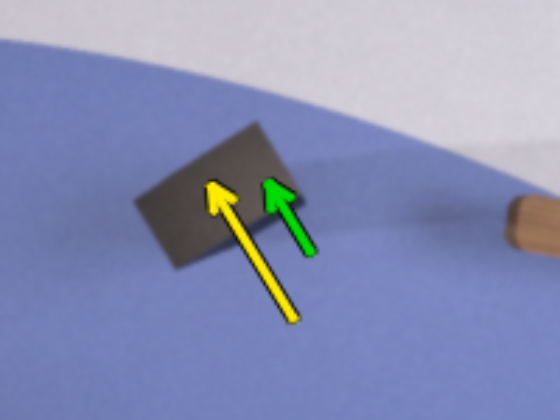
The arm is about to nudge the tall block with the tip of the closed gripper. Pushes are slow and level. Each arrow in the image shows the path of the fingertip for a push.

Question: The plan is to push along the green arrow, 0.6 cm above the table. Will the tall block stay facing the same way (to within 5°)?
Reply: No.
